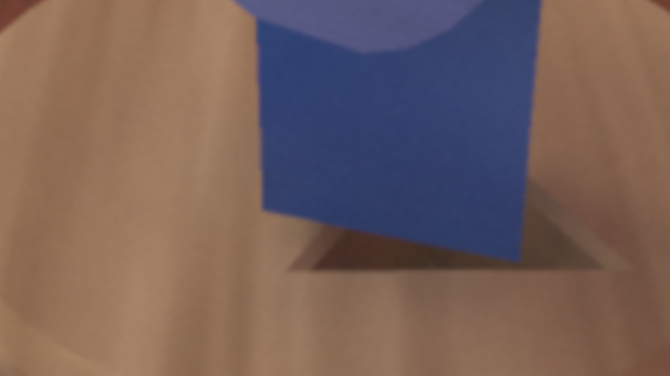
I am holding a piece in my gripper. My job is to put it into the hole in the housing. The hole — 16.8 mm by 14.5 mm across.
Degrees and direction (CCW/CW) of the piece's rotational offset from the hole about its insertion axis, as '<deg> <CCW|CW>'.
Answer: 18 CW

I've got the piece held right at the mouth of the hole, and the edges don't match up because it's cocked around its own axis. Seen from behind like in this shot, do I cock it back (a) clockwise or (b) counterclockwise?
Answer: b

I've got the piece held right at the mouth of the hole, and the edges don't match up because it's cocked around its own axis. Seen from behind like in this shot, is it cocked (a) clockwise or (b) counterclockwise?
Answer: a

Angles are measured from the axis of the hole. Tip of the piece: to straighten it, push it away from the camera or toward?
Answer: Toward

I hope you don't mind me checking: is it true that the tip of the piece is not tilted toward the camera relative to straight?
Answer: Yes

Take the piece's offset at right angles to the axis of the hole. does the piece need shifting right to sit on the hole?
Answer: yes

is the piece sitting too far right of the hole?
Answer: no
